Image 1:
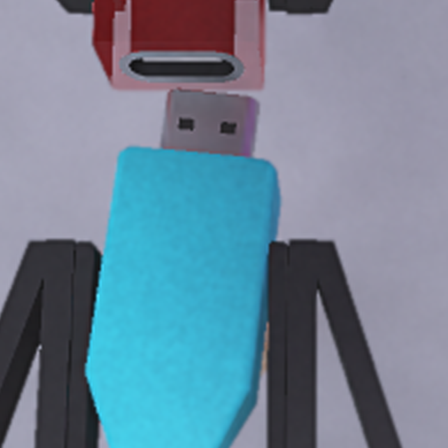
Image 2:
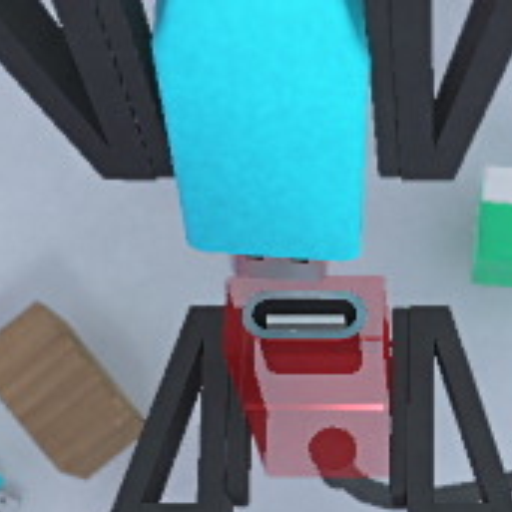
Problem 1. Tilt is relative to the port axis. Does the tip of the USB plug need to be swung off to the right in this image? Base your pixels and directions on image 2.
Yes.
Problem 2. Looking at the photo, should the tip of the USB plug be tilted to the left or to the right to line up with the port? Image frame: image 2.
To the right.
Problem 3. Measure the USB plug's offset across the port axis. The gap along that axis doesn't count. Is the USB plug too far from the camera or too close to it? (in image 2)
Too far from the camera, by 4.5 mm.
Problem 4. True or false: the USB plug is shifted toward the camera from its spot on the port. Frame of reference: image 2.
False
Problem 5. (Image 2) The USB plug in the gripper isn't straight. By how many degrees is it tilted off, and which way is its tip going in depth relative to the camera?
2°, tip away from the camera
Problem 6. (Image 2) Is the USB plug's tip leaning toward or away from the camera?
It's leaning away from the camera.
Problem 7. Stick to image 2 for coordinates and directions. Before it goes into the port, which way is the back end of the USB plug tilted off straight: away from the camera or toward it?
The back end is tilted 2° toward the camera.
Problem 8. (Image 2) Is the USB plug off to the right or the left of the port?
It's off to the left.
